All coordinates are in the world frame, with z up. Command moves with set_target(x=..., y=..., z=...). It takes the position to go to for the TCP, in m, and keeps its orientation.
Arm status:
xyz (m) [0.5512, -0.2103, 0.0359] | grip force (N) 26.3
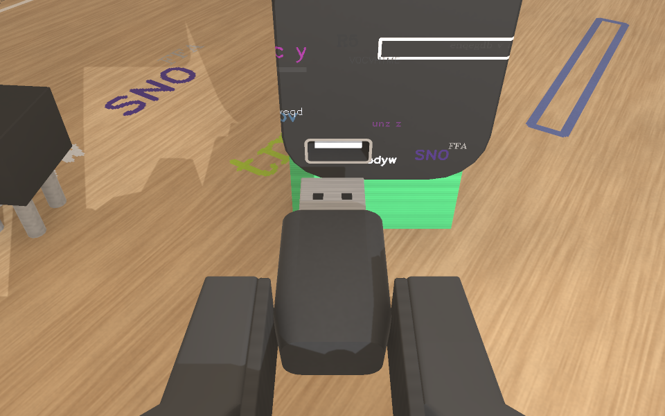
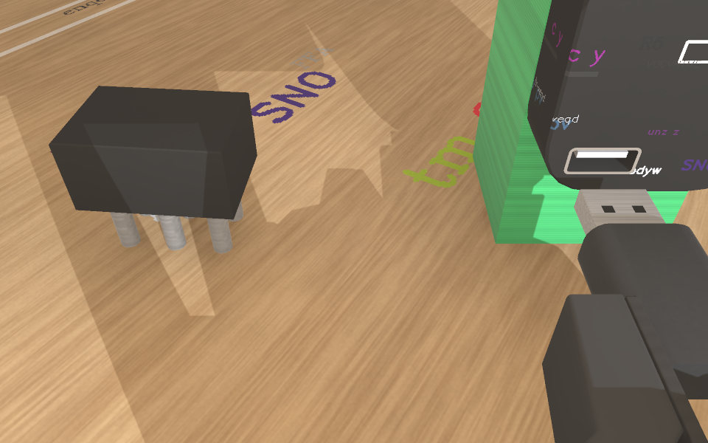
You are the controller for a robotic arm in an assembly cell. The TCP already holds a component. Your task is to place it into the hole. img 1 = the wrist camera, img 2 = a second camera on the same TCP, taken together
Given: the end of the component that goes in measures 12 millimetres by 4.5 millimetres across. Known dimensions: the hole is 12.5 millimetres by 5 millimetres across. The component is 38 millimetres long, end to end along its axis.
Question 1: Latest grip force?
26.3 N
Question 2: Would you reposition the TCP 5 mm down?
set_target(x=0.5512, y=-0.2103, z=0.0309)
